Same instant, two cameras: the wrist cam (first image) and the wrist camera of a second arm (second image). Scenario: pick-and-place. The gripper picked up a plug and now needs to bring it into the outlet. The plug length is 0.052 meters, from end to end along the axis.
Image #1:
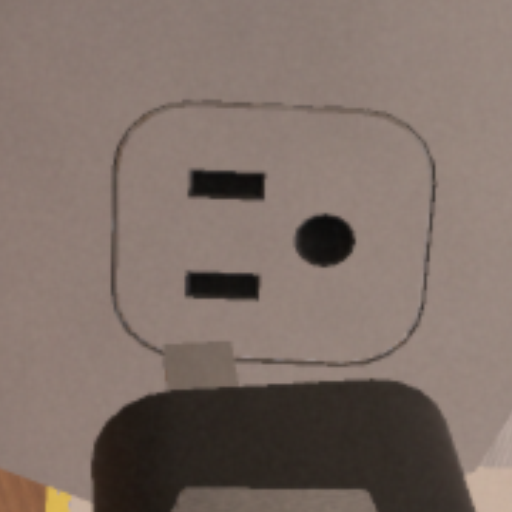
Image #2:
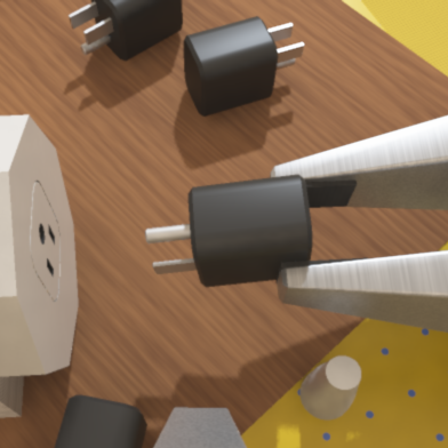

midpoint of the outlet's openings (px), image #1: (271, 238)
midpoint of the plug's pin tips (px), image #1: (251, 401)
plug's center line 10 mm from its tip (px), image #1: (263, 465)
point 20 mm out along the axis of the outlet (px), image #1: (269, 336)
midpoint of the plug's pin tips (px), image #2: (150, 245)
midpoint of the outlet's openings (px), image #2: (46, 243)
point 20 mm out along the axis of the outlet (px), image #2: (107, 240)
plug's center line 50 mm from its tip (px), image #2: (301, 227)
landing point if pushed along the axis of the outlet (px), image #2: (48, 250)
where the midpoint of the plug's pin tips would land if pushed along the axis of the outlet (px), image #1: (257, 225)
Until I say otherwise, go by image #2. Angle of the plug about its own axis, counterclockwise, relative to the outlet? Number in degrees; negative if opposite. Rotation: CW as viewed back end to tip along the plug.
2
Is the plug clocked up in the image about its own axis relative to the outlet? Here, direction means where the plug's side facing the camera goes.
no
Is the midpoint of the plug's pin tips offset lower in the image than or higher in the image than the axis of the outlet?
lower
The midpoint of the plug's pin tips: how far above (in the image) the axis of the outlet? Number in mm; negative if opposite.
-2.2
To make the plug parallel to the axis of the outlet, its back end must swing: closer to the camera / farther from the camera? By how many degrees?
farther, 6°
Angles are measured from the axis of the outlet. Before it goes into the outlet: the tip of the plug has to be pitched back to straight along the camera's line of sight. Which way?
Toward the lens
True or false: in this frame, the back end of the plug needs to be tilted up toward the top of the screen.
False
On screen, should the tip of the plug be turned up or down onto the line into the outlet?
up
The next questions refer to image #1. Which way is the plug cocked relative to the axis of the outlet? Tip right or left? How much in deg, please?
left, 7°
